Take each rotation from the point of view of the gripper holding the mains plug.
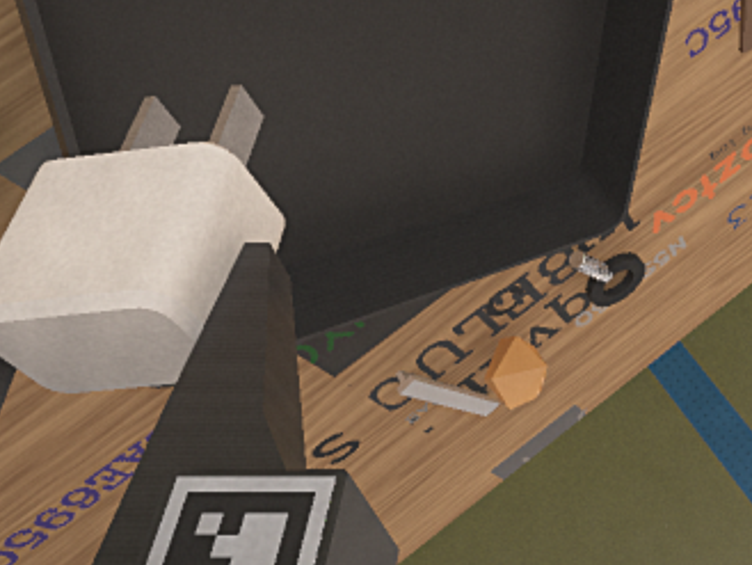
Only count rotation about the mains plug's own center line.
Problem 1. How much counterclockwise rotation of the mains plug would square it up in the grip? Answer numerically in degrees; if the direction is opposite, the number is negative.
-8
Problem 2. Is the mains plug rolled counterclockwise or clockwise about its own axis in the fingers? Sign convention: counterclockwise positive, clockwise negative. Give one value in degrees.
8
